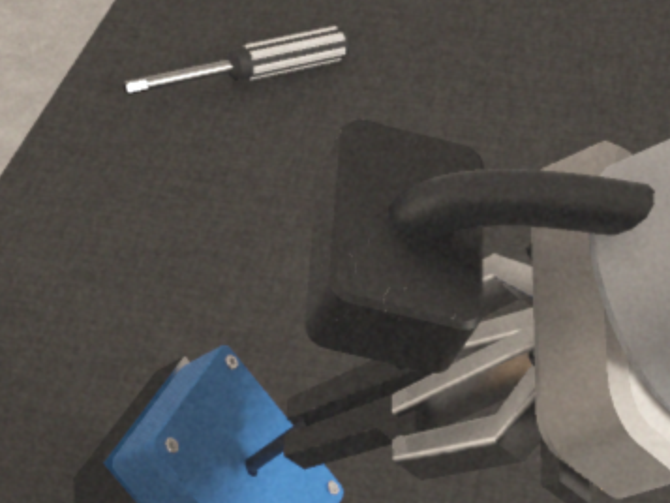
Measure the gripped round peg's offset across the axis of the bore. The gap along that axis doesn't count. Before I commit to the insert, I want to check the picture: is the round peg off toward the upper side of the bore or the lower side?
It's off toward the upper side in the picture.

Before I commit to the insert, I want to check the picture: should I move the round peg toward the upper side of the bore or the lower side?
Move it toward the lower side in the picture.

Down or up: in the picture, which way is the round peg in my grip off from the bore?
up

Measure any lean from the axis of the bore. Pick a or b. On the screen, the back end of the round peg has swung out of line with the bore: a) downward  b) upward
b
